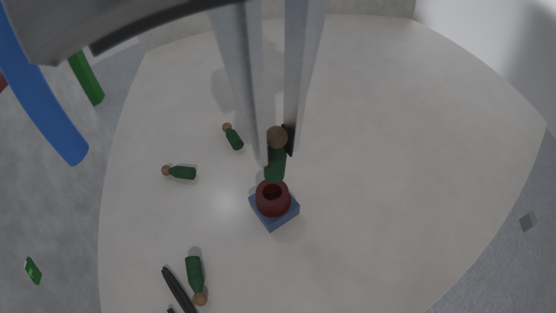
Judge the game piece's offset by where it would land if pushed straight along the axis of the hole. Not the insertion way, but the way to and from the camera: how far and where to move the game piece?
4 mm farther from the camera
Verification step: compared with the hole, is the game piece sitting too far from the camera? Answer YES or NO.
NO
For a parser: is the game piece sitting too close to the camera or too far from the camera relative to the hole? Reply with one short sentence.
It is too close to the camera.
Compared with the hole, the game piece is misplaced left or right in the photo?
Right
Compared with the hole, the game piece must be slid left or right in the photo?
Left
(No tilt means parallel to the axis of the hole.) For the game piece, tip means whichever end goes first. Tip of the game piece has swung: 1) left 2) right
1
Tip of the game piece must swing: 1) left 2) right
2
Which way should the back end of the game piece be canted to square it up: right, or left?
It should be canted left.
